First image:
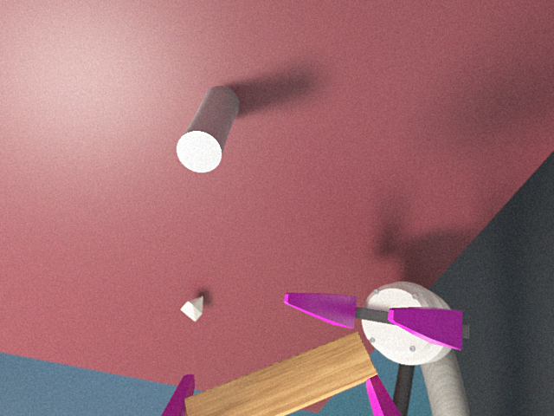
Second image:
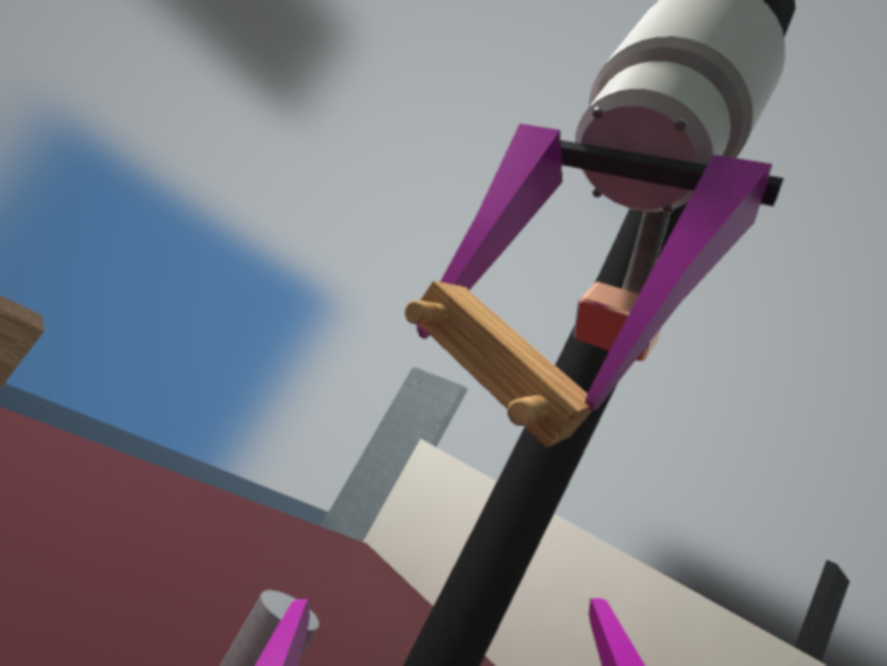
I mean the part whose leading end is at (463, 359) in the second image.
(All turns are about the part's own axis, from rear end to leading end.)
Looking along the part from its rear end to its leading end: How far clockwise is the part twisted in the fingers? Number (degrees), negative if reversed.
-19.5
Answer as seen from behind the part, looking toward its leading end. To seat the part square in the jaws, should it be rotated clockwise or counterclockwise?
clockwise
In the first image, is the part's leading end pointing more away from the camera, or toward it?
away
